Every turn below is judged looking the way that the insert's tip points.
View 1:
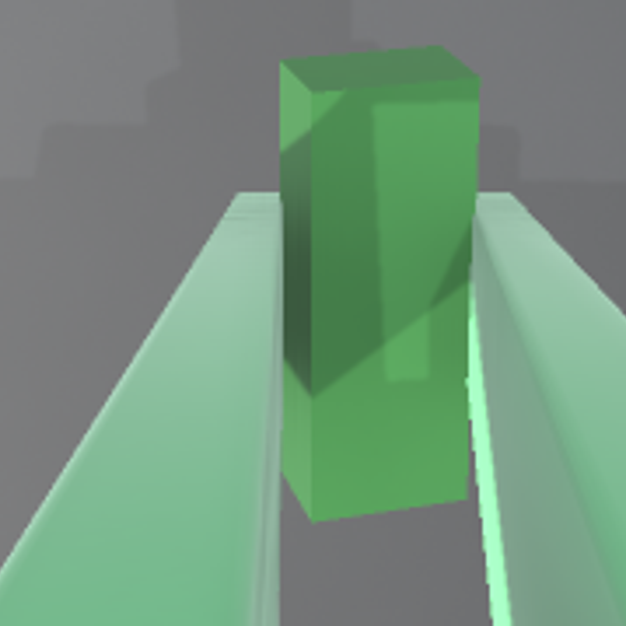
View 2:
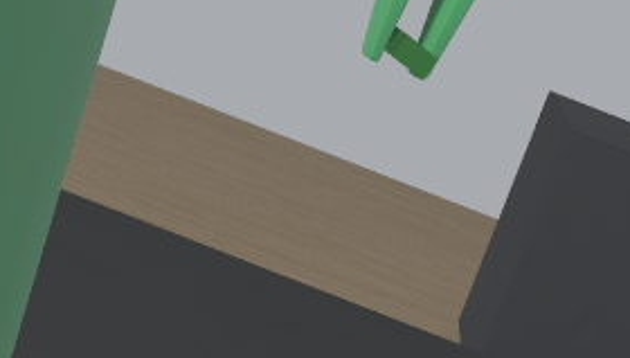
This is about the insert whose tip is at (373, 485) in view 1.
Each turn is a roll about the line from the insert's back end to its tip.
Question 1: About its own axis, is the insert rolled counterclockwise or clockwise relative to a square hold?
Counterclockwise
